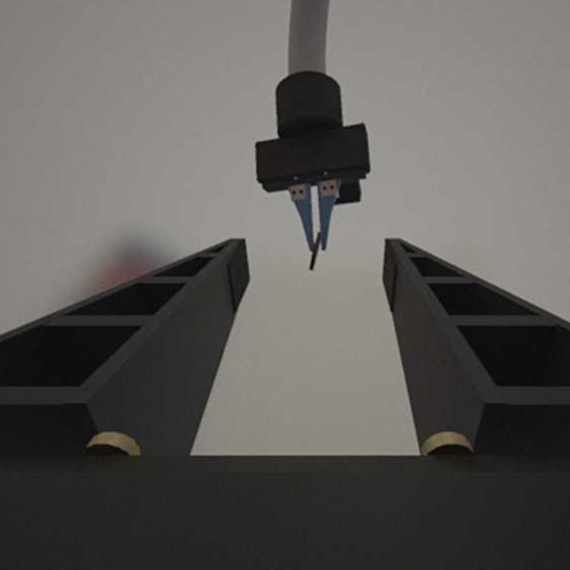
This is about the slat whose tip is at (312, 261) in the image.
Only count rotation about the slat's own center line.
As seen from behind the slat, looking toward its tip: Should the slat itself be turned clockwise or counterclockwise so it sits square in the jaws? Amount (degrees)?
clockwise, 21°

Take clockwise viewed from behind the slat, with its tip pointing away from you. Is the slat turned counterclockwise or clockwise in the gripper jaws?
counterclockwise

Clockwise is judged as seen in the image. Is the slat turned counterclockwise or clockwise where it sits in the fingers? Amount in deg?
clockwise, 21°
